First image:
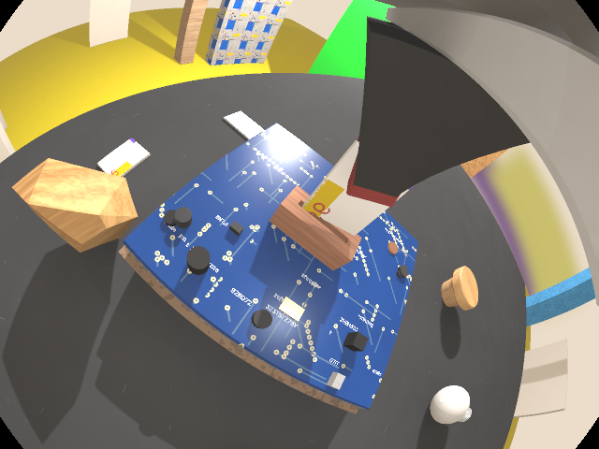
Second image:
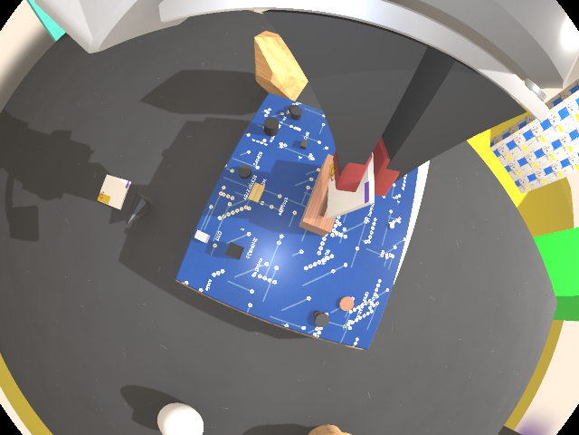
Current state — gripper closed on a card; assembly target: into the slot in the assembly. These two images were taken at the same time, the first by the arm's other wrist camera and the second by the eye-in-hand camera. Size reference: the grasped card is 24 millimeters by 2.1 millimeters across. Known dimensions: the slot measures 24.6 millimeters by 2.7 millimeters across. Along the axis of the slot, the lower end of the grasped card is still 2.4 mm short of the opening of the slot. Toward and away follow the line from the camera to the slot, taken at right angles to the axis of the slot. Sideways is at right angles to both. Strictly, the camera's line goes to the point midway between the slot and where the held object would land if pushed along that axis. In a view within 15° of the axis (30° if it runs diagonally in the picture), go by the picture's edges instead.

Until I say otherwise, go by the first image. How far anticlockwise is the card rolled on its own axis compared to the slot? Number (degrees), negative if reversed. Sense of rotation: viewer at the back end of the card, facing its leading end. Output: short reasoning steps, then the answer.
Across its leading end, its midline runs from (302, 206) to (354, 234)
Matched to the slot, that would run from (304, 201) to (353, 240)
So it's rolled about 16° anticlockwise
Answer: +16

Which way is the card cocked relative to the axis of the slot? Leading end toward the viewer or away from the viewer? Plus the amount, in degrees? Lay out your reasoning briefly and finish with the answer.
If it were straight, the card would be seen about 44° from end-on
It's seen about 51° from end-on
Its back end leans 51 - 44 = 7° away from the viewer, so its leading end points toward the viewer
Answer: toward, 7°

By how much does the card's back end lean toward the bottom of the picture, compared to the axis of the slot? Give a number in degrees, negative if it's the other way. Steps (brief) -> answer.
Leading end at (329, 221)
10 mm back along its center line: (345, 205)
If it were straight, that would be at (344, 207)
The difference has a component of 1.1 px toward the top of the picture
At about 2.85 px/mm, that's 1.1 / 2.85 = 0.4 mm
Its back end leans asin(0.4 / 10) = 2° that way, so its leading end points toward the bottom of the picture
Answer: -2
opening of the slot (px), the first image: (324, 221)
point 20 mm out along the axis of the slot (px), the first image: (354, 194)
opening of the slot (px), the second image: (329, 190)
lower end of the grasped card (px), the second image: (330, 191)
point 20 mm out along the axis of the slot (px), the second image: (344, 173)
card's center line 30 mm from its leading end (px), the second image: (367, 166)
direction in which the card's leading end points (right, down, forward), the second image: [-0.22, 0.15, 0.96]
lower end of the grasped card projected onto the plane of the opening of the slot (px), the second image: (328, 193)
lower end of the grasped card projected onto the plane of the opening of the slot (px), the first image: (326, 223)

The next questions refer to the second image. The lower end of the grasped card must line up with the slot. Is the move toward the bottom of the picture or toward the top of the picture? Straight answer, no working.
up

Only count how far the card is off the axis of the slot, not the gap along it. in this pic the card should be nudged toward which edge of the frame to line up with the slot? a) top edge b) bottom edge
a
